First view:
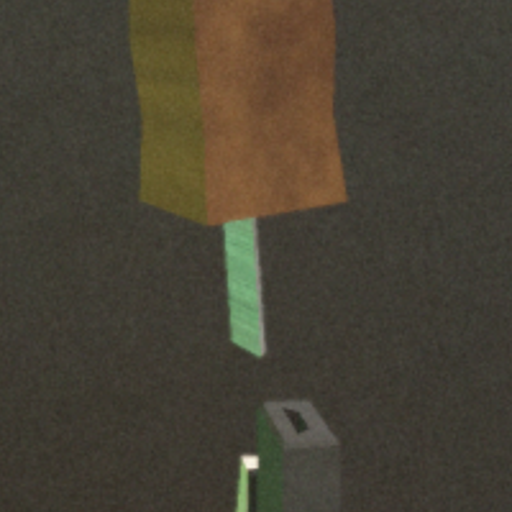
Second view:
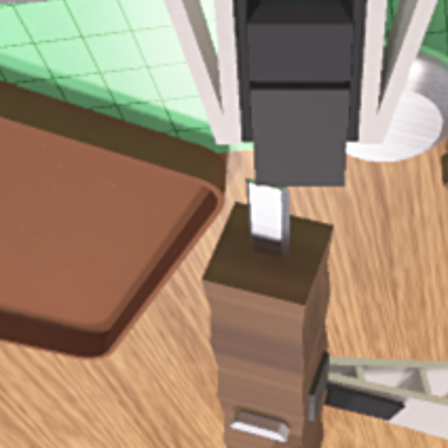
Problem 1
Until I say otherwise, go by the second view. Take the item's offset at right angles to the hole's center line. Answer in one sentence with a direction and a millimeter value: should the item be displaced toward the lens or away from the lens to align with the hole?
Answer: It should be displaced 3.4 mm toward the lens.
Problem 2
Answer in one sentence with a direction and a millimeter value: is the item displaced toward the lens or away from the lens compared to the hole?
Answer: It is displaced 3.4 mm away from the lens.
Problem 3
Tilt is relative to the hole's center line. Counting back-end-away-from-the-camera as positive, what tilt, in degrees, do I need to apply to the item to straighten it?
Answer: -4 degrees
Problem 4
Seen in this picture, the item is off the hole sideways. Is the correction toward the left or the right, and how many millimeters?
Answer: Toward the right, 4.1 mm
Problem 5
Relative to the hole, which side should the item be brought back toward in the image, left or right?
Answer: Right
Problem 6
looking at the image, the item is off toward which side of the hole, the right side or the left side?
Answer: the left side
